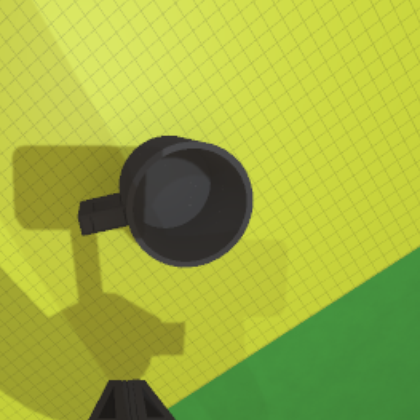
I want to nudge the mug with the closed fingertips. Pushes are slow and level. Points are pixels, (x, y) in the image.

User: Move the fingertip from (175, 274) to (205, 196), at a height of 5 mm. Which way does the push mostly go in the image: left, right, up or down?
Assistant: up

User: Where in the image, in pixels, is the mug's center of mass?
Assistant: (165, 195)

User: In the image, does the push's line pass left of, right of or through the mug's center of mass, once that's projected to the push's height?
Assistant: Right of it

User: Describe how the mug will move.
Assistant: It slides, and turns counterclockwise by about 25° (seen from above).
